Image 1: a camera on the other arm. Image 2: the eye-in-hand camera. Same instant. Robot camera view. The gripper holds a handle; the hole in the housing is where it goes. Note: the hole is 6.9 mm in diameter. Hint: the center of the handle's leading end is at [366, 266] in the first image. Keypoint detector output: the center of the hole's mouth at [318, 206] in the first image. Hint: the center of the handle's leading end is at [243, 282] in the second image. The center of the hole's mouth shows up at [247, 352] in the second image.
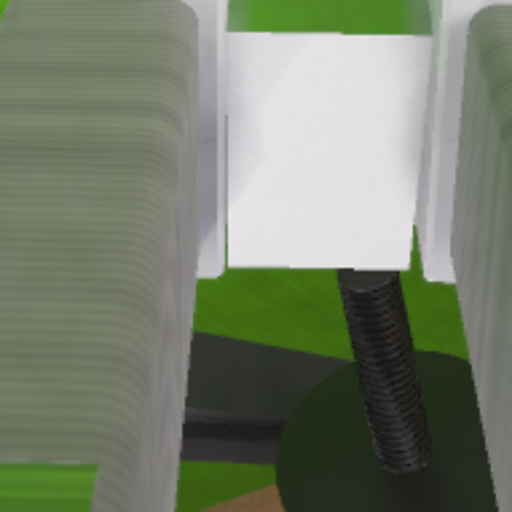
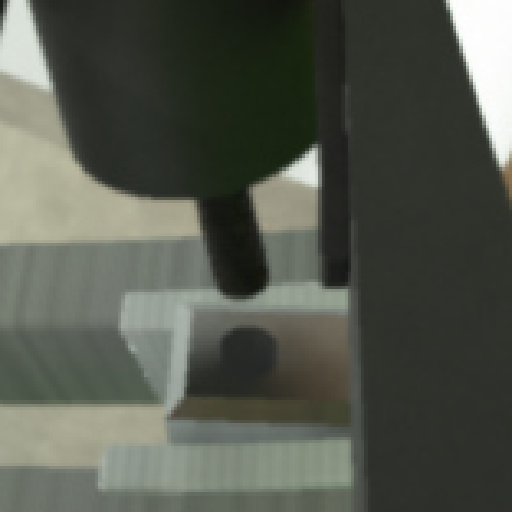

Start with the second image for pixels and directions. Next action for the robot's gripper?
Swing the handle's rear end 8 deg right and 13 deg to the near side, pivoting on its tip. Shift the handle 5 mm to the near side. Then push it straight in.
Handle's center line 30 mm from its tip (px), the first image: [412, 494]
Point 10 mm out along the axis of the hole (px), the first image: [315, 279]
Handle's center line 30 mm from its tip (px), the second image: [190, 59]
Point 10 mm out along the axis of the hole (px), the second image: [246, 305]
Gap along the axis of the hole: 7 mm
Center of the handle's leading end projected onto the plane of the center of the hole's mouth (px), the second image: [244, 316]
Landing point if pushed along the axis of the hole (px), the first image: [370, 212]
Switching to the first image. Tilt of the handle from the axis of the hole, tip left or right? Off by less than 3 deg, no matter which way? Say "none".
Left
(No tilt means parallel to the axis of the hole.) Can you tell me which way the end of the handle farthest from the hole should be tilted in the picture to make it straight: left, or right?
Left
